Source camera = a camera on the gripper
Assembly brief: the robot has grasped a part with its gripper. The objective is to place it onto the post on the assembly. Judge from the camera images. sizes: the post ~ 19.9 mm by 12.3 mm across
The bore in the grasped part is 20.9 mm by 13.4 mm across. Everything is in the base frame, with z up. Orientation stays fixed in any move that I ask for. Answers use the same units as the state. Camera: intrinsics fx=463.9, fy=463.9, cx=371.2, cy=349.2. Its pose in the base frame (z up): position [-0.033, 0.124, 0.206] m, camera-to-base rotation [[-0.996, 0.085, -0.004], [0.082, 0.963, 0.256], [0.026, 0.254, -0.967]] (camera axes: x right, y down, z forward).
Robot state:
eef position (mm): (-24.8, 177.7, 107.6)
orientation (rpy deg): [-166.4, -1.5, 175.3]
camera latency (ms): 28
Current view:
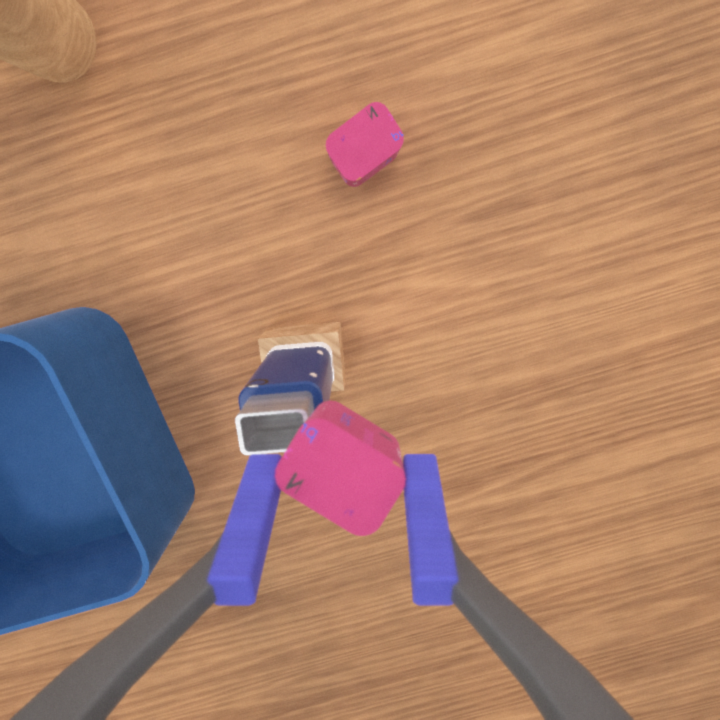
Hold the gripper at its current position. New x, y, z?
(-24.8, 177.7, 107.6)
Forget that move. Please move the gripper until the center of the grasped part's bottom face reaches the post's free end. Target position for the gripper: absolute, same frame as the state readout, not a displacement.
(-4.2, 173.2, 103.8)
